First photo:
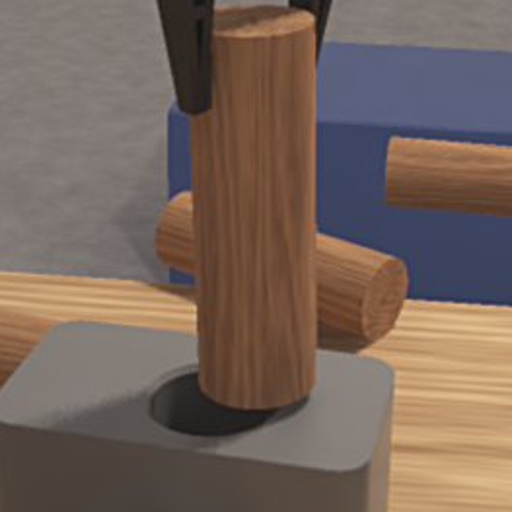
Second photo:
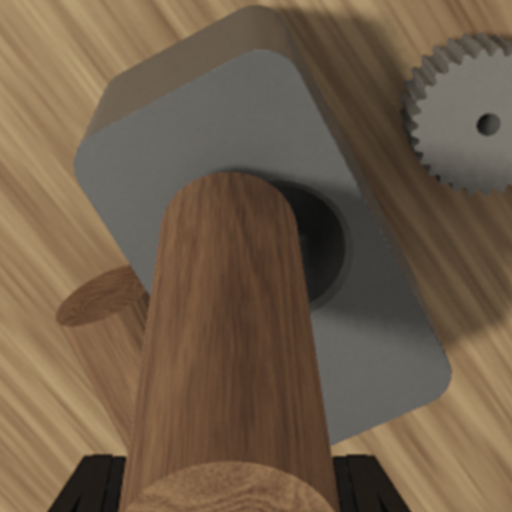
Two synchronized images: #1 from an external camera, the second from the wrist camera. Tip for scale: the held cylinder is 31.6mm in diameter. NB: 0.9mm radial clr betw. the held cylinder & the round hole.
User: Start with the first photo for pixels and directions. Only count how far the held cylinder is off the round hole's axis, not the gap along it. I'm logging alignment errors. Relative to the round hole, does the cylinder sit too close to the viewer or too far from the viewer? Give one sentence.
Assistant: It sits too far from the viewer.

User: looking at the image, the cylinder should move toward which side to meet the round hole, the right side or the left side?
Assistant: the left side

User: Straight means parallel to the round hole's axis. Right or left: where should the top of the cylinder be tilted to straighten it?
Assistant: right

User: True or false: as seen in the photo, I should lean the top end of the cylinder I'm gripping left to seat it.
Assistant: False

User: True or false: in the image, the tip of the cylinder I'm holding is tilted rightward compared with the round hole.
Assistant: True
